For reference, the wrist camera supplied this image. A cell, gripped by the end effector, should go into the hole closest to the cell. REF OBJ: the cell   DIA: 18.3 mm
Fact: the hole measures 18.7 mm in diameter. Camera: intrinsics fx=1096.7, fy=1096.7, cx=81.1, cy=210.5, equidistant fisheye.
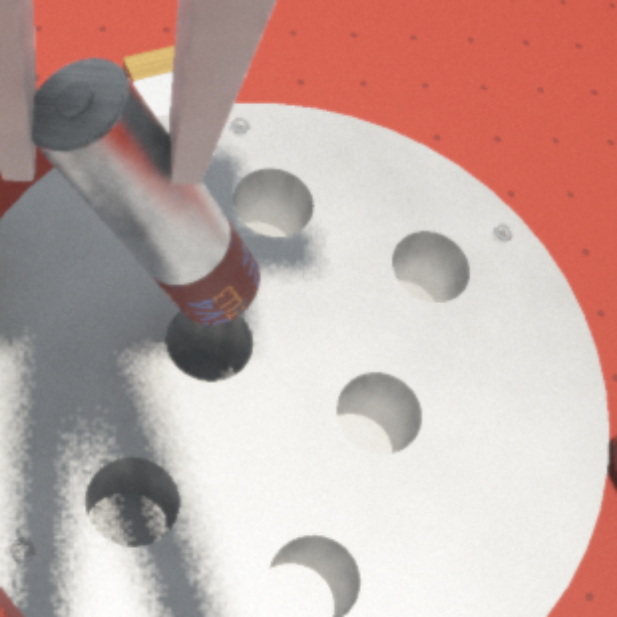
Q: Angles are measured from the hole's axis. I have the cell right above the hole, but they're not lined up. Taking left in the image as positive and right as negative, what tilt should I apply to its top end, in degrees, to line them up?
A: -26.0°

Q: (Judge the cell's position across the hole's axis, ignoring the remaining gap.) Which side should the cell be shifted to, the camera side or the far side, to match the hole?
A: The camera side, 6.3 mm.
